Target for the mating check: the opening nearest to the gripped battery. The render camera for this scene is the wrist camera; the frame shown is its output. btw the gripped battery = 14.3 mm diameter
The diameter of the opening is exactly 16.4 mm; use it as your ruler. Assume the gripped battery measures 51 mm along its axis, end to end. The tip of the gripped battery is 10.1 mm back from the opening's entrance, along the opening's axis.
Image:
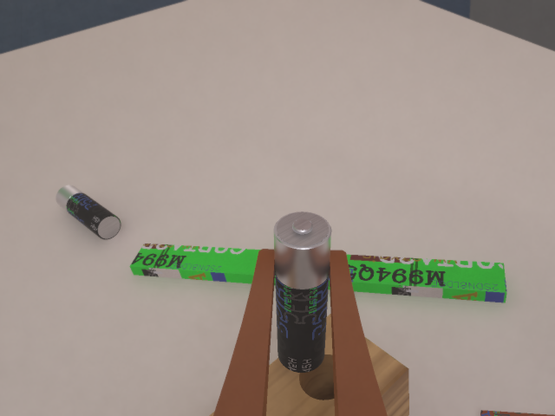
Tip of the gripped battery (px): (301, 353)
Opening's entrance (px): (325, 376)
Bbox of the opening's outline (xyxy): [299, 354, 351, 400]
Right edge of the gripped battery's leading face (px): (324, 350)
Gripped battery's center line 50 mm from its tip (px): (302, 228)
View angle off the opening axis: 34 degrees
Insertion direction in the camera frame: [0.16, 0.77, 0.61]
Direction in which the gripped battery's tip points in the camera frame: [0.02, 0.79, 0.62]
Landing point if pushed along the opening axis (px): (305, 372)
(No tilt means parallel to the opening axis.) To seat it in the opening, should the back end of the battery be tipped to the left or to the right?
left
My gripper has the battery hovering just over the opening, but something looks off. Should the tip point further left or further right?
Further right.
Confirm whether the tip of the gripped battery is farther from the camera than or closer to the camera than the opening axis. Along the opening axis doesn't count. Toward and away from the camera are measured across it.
Farther
